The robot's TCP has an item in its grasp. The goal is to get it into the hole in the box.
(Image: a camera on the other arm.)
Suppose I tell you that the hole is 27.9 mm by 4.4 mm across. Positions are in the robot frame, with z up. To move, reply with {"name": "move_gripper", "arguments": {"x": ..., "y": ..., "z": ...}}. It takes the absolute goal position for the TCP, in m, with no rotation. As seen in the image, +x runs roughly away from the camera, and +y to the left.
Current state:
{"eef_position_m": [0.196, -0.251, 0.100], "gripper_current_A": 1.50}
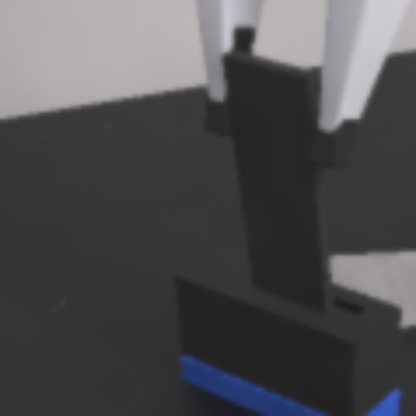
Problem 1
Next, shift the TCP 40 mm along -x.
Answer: {"name": "move_gripper", "arguments": {"x": 0.156, "y": -0.251, "z": 0.100}}
